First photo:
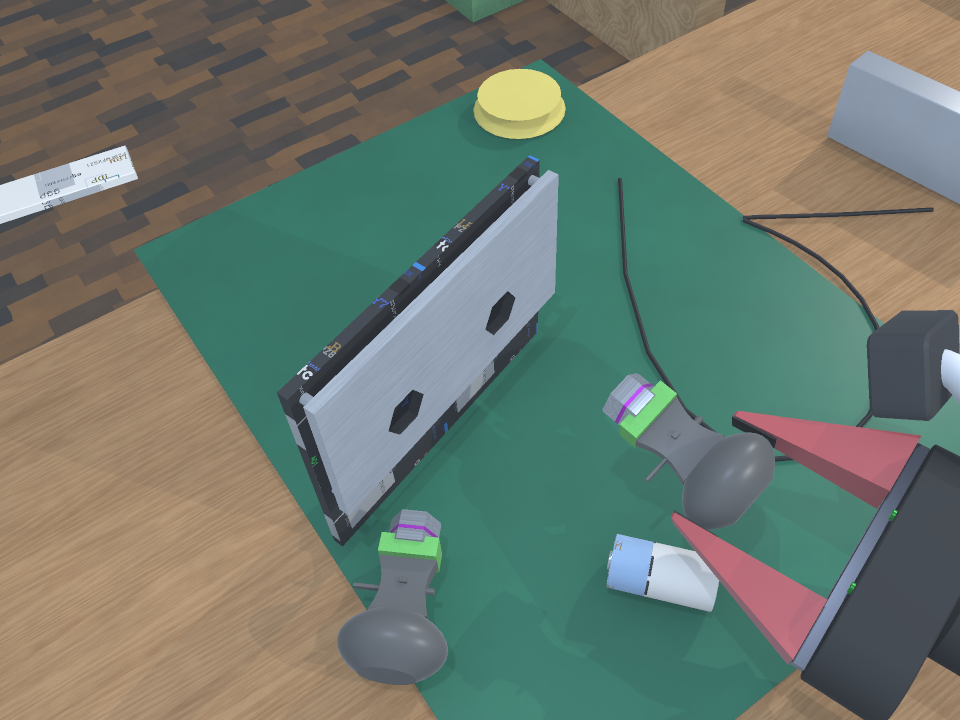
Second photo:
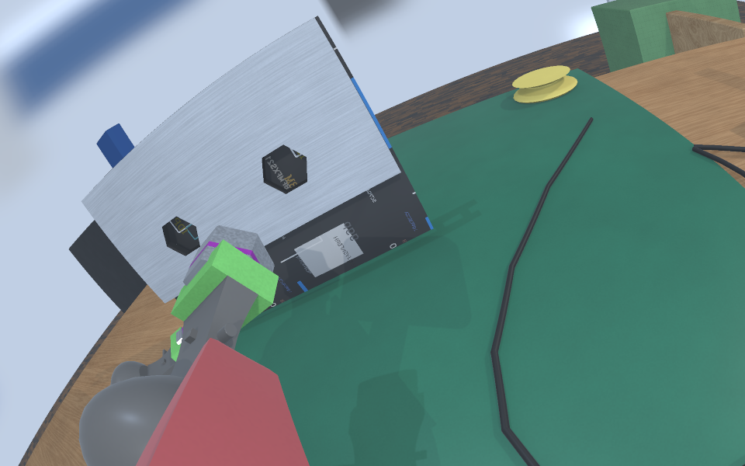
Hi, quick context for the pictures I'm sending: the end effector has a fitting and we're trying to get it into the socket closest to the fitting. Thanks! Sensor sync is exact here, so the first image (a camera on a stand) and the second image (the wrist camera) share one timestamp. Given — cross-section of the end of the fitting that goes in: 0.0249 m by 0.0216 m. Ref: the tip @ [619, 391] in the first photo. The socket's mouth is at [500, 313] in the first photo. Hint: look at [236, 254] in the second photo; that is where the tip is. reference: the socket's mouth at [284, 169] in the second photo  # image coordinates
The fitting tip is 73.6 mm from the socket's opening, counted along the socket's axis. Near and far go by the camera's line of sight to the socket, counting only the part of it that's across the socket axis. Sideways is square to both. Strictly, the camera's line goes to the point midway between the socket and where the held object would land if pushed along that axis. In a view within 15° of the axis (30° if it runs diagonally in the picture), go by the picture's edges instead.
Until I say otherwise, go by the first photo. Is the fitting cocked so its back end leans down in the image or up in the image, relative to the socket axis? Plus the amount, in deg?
Down, 10.2°
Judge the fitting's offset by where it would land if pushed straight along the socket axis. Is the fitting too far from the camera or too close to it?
Too close to the camera, by 3 mm.
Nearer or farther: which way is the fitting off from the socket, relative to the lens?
Nearer
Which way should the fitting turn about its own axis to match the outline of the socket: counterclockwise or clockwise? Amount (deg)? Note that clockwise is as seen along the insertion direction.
Clockwise, 16.3°
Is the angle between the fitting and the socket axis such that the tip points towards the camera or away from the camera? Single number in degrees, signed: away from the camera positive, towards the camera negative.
-2.3
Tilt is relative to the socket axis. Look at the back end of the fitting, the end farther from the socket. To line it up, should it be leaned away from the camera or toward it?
Toward it
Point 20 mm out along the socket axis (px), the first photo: [533, 331]
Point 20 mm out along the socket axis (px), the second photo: [278, 184]
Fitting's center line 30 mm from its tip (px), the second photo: [209, 333]
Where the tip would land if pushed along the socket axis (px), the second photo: [274, 176]
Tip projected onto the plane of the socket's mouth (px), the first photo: [493, 321]
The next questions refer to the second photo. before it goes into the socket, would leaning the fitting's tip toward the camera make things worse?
yes
